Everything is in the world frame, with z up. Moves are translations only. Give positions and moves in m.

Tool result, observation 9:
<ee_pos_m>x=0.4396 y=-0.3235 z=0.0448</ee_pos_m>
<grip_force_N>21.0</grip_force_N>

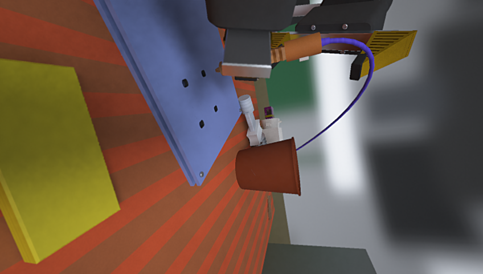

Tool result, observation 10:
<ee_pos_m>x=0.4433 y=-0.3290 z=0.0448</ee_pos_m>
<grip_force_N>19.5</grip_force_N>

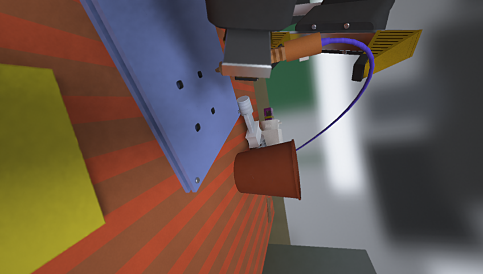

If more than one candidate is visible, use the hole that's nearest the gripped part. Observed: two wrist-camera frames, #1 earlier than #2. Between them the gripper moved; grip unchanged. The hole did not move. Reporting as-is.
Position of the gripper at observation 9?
x=0.4396 y=-0.3235 z=0.0448

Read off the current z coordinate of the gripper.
0.0448 m

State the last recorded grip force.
19.5 N
